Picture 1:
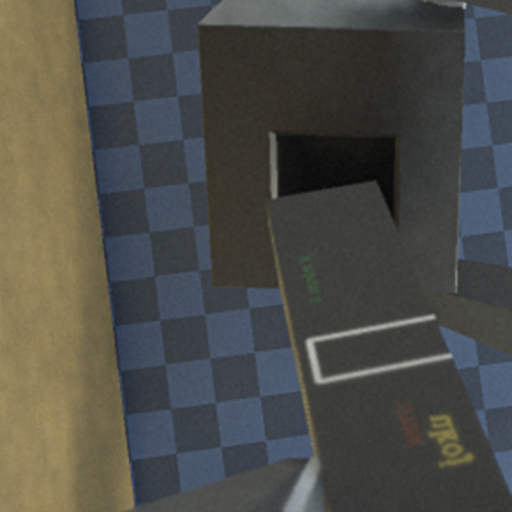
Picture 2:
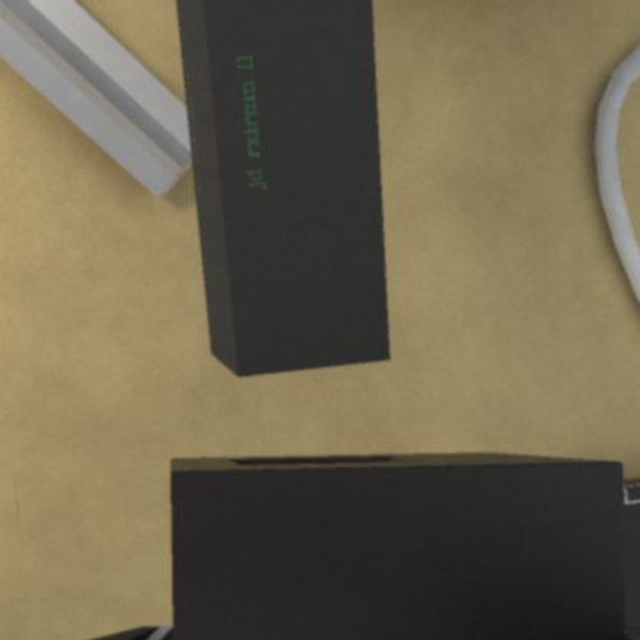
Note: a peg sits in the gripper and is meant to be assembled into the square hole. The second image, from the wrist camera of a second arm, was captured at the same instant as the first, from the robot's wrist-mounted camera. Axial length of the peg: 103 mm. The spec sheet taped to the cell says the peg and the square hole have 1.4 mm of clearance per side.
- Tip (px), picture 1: [327, 239]
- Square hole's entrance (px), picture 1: [335, 194]
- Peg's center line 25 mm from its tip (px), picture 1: [349, 309]
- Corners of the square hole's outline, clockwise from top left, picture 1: [274, 136], [395, 138], [393, 249], [278, 246]
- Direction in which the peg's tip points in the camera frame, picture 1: [-0.22, -0.45, 0.87]
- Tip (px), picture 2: [296, 357]
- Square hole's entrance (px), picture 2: [324, 460]
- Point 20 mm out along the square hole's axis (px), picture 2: [322, 314]
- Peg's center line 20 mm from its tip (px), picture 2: [285, 206]
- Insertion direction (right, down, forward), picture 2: [0.01, 1.00, 0.01]
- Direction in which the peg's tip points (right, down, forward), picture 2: [0.05, 0.96, 0.26]
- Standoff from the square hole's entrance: 14.2 mm
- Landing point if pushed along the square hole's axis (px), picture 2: [297, 460]
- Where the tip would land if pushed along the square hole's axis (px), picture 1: [334, 211]

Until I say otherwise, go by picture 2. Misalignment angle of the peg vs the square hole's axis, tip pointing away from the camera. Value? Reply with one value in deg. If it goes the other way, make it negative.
+14

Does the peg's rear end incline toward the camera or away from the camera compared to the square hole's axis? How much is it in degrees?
14° toward

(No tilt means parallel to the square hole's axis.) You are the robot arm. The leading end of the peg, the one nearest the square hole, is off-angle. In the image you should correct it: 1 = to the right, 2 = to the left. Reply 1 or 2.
2

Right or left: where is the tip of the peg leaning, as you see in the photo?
right

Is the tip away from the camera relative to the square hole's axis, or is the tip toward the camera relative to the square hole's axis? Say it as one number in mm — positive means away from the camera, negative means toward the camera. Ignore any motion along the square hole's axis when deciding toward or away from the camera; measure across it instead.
-0.4

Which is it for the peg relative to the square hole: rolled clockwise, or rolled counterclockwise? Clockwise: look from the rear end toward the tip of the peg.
Counterclockwise

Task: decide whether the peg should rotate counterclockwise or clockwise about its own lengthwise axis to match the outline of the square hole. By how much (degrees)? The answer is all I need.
7° clockwise

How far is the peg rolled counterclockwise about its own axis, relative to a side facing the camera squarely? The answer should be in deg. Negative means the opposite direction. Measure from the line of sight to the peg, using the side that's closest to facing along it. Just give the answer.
+14

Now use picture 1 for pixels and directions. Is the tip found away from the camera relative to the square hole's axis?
Yes

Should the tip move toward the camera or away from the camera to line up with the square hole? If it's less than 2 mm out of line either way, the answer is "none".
Toward
